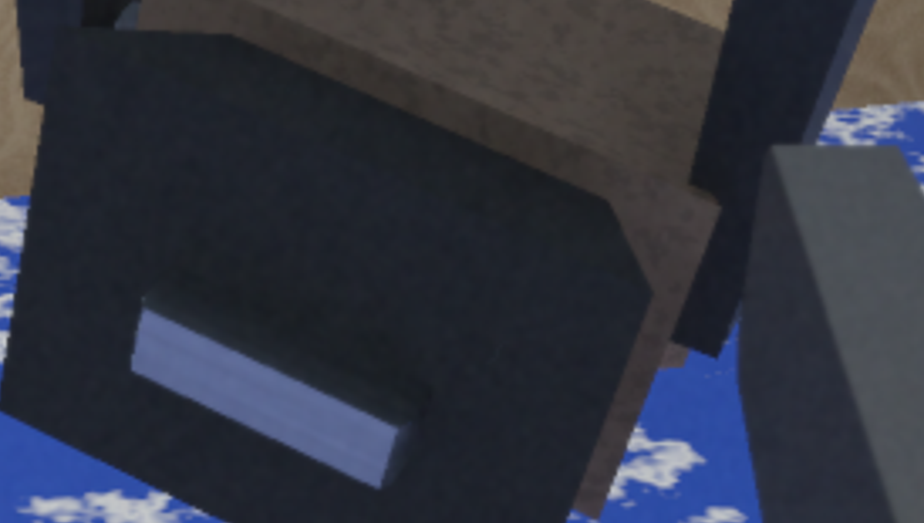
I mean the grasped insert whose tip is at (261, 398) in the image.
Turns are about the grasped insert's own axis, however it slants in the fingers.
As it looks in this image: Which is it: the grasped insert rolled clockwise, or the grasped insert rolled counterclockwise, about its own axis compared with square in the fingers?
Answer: clockwise

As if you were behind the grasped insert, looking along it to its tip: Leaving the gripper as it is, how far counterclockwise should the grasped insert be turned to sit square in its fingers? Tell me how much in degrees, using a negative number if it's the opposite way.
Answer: -5

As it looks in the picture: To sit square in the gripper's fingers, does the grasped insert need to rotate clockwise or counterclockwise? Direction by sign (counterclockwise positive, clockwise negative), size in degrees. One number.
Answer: 5

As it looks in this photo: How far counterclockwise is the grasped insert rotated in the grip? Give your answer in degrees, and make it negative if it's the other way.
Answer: -5
